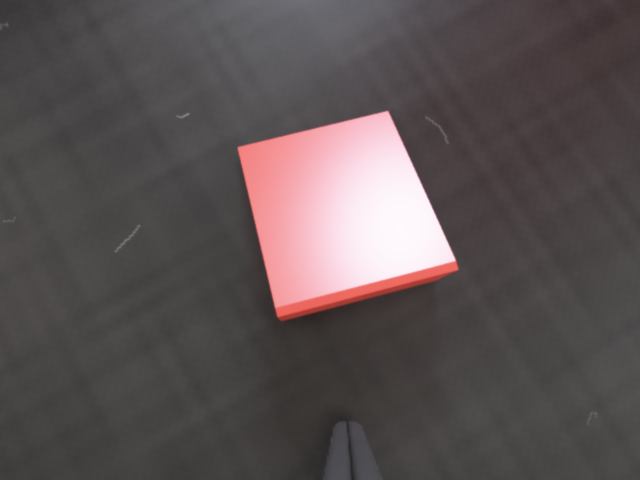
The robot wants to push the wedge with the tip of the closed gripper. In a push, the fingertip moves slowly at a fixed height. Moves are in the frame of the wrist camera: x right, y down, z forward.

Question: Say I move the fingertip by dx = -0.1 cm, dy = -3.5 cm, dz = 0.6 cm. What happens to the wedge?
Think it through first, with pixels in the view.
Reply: The push goes from (346, 430) to (342, 278).
In the view, it goes mostly up.
The center of mass is at (343, 230).
The push's line passes through the center of mass.
Pushing up, through the center of mass, slides it with almost no turn.
Answer: It slides along with almost no turn.
